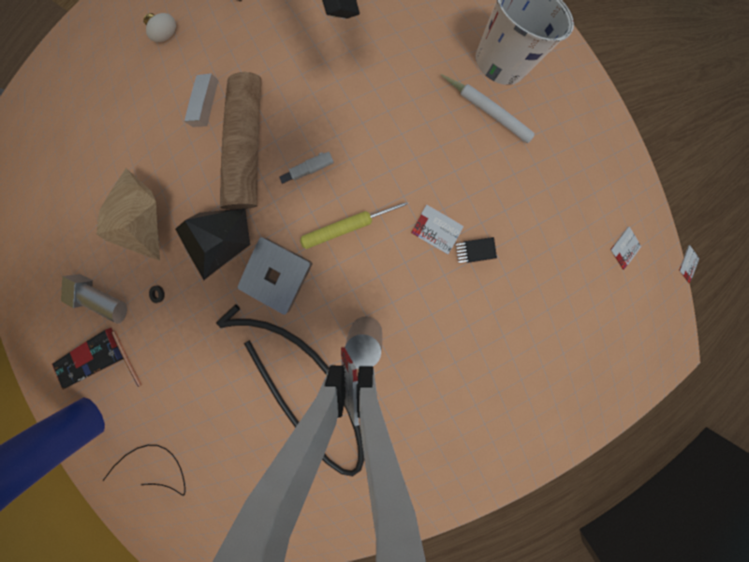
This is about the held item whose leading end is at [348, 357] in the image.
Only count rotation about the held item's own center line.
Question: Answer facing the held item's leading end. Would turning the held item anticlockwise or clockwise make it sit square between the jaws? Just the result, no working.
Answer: Clockwise
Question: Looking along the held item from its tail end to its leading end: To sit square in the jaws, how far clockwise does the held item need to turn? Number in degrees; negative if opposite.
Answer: -19
